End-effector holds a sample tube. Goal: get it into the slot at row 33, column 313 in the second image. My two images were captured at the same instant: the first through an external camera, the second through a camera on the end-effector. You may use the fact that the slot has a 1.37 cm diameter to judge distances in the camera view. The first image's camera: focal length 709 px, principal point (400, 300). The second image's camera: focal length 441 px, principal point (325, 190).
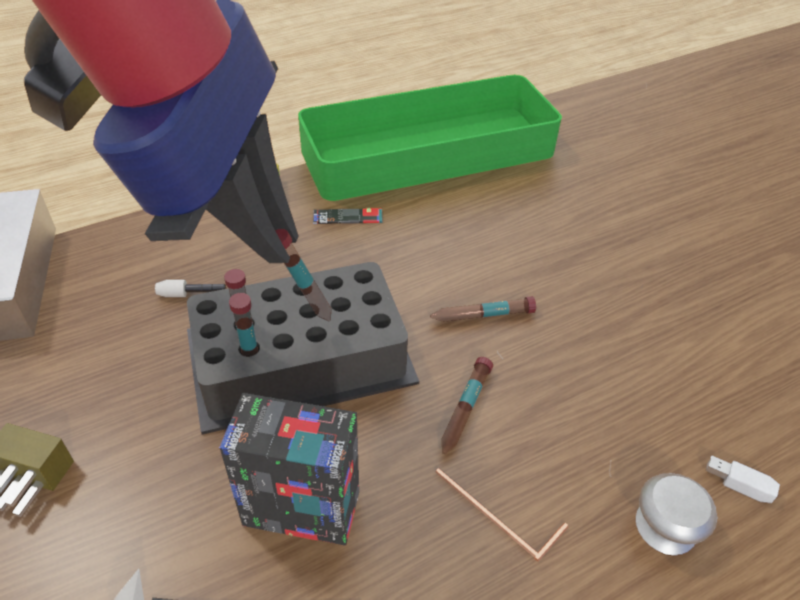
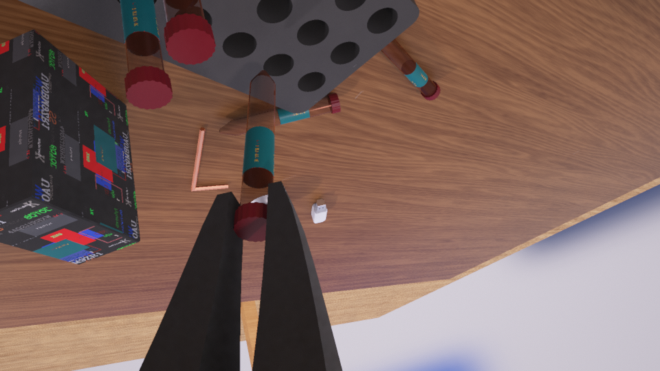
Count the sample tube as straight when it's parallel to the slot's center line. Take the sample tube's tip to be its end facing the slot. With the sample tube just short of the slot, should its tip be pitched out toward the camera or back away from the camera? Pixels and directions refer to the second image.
Out toward the camera
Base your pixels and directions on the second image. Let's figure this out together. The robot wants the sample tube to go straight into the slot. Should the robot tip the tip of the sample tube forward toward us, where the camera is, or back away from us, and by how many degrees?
Forward toward us, 16.6 degrees.
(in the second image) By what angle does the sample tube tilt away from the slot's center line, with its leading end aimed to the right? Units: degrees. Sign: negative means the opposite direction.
9.4
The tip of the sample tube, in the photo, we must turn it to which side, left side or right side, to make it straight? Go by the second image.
left
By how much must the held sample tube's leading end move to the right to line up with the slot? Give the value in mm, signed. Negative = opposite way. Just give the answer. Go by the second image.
24
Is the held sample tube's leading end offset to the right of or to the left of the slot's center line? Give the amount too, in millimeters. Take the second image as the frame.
left, 24 mm
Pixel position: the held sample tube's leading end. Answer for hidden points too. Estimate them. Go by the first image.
(329, 319)
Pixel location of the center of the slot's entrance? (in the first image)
(340, 304)
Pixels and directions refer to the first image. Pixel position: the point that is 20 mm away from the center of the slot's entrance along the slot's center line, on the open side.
(339, 283)
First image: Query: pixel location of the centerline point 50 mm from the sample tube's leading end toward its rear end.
(297, 269)
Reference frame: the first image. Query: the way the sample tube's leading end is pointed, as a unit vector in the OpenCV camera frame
[0.29, 0.61, 0.74]
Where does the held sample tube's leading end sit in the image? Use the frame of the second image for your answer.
(263, 72)
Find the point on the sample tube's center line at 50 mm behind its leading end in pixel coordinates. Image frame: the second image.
(258, 160)
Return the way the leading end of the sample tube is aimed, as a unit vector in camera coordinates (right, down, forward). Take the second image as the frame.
[-0.06, -0.76, 0.65]
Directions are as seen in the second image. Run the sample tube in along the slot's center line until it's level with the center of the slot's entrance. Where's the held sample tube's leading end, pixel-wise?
(258, 53)
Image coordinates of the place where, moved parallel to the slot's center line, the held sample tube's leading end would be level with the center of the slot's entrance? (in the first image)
(329, 330)
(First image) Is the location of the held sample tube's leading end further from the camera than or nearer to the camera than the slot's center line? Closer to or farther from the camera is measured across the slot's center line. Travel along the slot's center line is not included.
nearer
